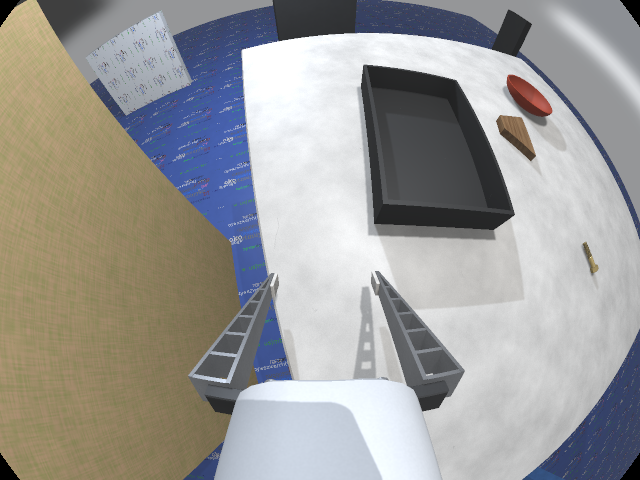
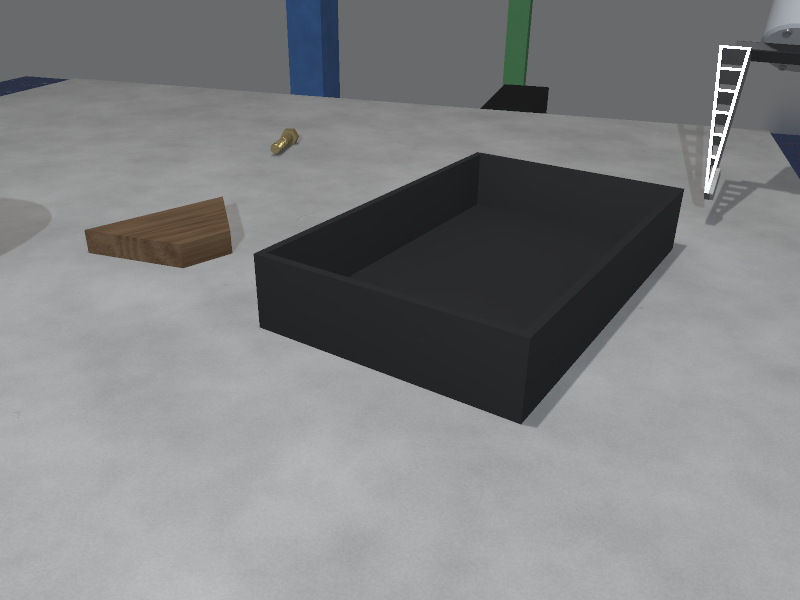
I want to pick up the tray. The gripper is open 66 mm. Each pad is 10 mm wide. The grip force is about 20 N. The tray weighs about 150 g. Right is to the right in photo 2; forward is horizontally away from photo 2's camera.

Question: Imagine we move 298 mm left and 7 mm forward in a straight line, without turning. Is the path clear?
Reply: No
